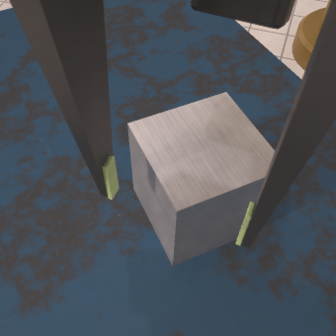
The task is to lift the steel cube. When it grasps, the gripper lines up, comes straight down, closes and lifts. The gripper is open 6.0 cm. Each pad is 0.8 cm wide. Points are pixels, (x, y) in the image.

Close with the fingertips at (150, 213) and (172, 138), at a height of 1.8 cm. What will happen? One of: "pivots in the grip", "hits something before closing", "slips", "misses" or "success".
hits something before closing
